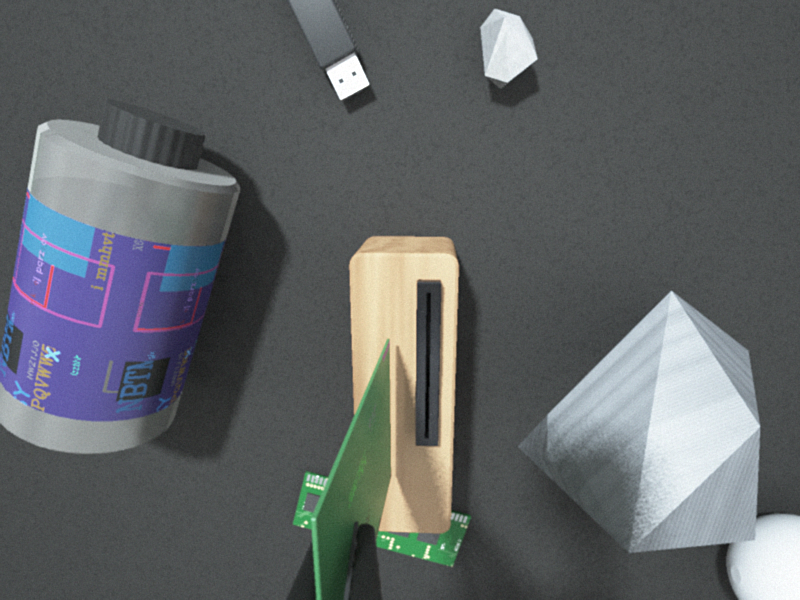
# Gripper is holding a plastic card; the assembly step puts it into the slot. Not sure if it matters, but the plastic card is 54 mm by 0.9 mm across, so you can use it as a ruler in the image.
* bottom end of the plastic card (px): (389, 410)
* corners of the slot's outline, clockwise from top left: (426, 294), (431, 294), (428, 436), (424, 436)
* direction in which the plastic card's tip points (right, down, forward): [0.12, -0.30, 0.95]
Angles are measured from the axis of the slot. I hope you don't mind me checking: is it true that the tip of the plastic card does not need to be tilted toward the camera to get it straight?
Yes
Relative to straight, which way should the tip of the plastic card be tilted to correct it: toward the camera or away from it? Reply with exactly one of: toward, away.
away
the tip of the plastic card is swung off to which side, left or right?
right
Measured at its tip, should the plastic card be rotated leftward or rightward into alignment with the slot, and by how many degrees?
Leftward, 3°
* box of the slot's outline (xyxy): [424, 294, 431, 436]
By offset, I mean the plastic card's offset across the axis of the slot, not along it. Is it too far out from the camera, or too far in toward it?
Too far out from the camera, 16 mm.
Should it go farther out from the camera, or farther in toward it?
Farther in toward the camera, 16 mm.
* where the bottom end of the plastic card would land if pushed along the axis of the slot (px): (390, 405)
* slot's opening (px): (427, 368)
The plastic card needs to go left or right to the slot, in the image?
Right
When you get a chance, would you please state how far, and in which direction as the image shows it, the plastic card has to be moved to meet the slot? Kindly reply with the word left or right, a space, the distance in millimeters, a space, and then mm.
right 12 mm
